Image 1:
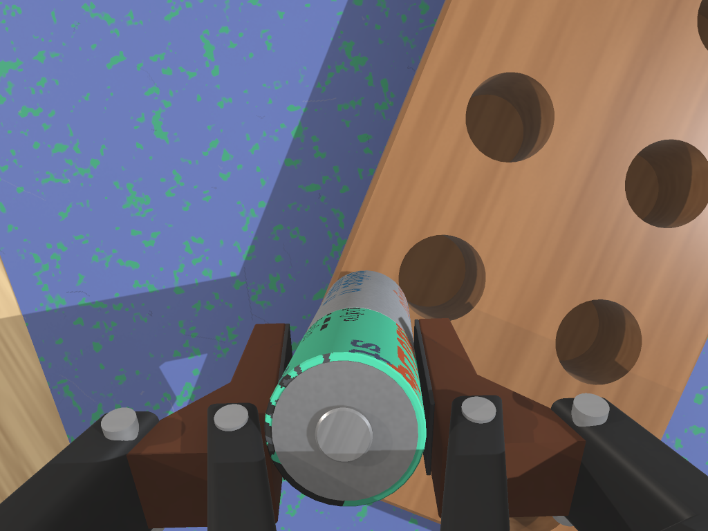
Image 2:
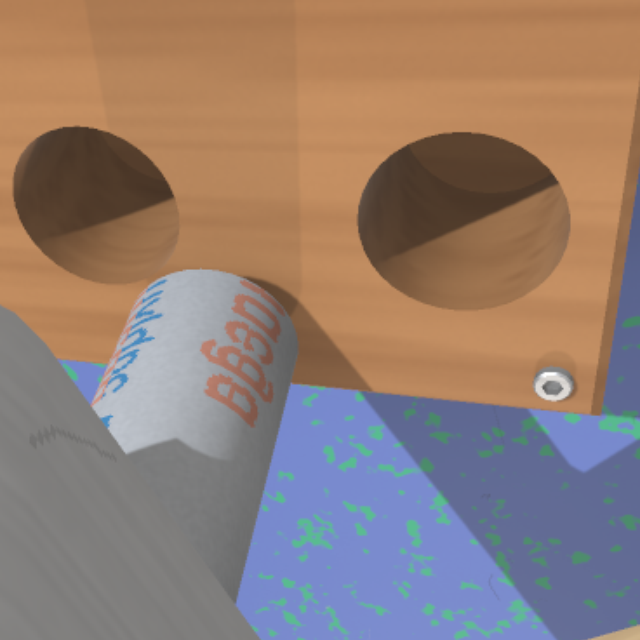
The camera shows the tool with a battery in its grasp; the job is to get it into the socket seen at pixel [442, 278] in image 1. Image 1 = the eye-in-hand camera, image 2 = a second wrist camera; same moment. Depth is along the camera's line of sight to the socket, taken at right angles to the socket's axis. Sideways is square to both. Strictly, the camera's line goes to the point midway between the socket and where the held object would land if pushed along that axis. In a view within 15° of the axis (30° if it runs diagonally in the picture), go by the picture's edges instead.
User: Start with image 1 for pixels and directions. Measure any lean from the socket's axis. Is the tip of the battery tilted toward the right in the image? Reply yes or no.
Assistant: yes
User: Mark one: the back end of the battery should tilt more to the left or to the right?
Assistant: right
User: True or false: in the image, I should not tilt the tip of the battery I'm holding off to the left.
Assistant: False
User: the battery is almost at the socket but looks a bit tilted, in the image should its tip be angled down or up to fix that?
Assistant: its tip should be angled down.
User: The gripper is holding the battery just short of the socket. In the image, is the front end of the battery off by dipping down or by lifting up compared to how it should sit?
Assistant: up
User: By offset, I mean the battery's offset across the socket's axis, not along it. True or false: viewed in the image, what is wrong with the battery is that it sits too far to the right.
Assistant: False
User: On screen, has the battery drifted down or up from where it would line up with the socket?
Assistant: Down
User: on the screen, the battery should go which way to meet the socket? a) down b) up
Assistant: b
